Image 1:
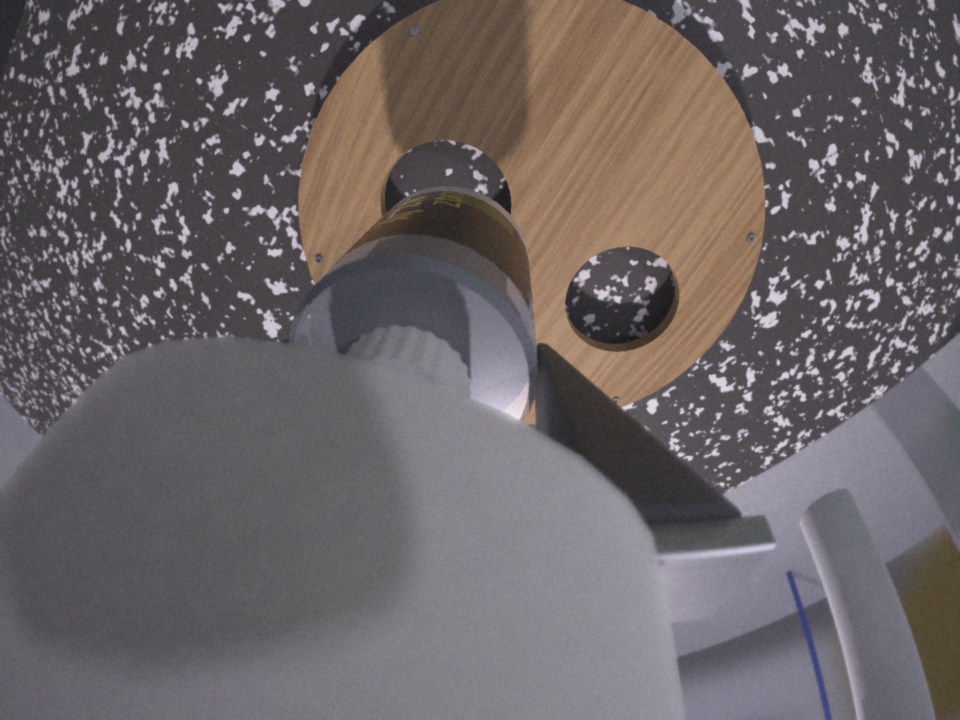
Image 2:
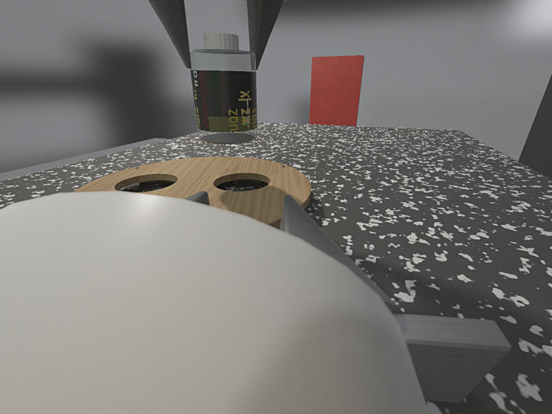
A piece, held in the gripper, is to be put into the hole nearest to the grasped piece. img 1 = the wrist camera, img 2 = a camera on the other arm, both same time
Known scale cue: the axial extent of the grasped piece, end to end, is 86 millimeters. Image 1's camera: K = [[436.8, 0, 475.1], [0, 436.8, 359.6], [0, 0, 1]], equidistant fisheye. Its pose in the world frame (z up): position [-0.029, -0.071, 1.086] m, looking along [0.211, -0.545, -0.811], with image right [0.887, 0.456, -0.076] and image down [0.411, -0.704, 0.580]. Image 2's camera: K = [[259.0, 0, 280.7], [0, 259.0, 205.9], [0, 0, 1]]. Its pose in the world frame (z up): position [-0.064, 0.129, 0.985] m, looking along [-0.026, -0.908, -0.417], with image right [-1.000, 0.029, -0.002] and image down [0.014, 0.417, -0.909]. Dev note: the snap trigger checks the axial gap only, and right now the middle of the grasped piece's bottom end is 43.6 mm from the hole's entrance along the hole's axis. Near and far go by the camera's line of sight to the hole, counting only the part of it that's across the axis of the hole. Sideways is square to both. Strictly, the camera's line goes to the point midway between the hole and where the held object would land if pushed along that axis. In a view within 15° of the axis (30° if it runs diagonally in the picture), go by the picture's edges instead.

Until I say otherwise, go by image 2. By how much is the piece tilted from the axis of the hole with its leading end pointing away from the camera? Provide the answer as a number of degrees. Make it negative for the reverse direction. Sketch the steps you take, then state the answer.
If it were straight, the piece would be seen about 80° from end-on
It's seen about 78° from end-on
Its tail end leans 80 - 78 = 2° closer to the camera, so its leading end points farther from the camera
Answer: 2

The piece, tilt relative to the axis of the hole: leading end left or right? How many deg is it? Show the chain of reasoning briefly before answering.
Leading end at (228, 138)
50 mm back along its center line: (224, 82)
If it were straight, that would be at (224, 82)
The difference has a component of 0.7 px right
At about 1.12 px/mm, that's 0.7 / 1.12 = 0.6 mm
Its tail end leans asin(0.6 / 50) = 1° that way, so its leading end points left
Answer: 1° left

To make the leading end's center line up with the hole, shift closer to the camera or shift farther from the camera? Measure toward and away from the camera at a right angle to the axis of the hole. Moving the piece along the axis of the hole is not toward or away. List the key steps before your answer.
Image 2: leading end at (228, 138), hole at (242, 181)
Image 1: leading end at (449, 262), hole at (444, 205)
Let g be the gap along the axis, d the offset away from image 2's camera, and s the offset to the right in image 2
s ≈ -10.2 mm
In image 2 it looks 43.4 mm out along the axis: 0.95 g + 0.32 d + 0.01 s = 43.4
In image 1 it looks 17.7 mm out along the axis: 0.3 g + 0.94 d + 0.16 s = 17.7
Solving: g = 43.5 mm, d = 6.7 mm
Answer: Closer

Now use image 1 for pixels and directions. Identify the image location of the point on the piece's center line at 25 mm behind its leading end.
(438, 290)

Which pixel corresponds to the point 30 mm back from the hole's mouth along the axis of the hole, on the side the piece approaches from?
(433, 225)

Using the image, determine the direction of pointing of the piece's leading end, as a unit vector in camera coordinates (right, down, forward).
[0.08, -0.55, 0.83]

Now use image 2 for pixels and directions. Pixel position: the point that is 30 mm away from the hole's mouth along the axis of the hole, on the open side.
(240, 152)

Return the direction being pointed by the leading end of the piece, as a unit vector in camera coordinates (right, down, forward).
[-0.02, 0.89, 0.45]

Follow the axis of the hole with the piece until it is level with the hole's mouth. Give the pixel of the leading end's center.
(232, 179)

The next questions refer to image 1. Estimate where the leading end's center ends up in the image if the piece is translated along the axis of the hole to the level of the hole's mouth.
(461, 225)
